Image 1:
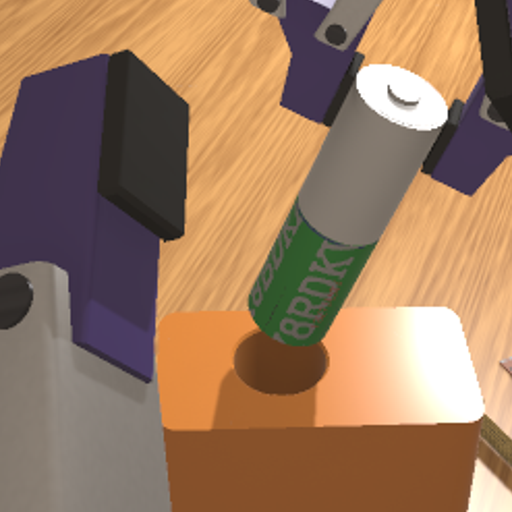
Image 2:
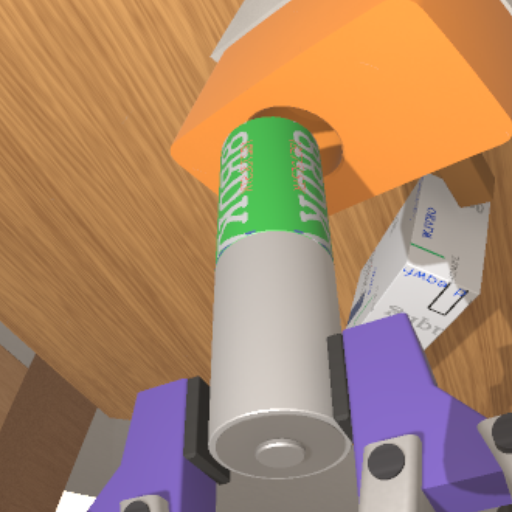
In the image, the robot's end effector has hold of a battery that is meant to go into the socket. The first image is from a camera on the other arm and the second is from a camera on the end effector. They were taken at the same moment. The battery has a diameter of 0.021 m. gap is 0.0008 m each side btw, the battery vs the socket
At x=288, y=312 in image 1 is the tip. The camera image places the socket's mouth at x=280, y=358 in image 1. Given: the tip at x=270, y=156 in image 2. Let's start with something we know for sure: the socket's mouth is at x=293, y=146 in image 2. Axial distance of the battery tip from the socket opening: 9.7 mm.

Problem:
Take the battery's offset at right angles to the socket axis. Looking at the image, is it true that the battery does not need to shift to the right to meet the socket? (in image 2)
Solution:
No
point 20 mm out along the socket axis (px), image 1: x=282, y=295

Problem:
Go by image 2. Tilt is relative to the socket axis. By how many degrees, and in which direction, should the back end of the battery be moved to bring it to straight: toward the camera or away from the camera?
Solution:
12°, away from the camera

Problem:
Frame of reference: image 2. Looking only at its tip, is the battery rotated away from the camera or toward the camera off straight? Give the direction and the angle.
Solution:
Away from the camera, 12°

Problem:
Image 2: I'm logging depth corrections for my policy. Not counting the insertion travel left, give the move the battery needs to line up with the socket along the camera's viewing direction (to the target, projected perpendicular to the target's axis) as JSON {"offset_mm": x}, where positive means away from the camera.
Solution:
{"offset_mm": 4.5}

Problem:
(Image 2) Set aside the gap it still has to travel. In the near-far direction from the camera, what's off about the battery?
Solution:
It's too near the camera.

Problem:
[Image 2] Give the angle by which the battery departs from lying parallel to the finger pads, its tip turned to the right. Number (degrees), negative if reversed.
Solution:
0
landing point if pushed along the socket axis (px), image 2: x=282, y=127
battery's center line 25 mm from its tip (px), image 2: x=273, y=235
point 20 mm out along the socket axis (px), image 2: x=269, y=209
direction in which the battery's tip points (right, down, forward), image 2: [0.00, -0.84, 0.54]
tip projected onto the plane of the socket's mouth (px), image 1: x=286, y=342

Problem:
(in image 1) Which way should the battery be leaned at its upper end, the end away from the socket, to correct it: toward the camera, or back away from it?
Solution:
Back away from it

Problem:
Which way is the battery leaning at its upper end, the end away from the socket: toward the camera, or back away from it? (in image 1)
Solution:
Toward the camera
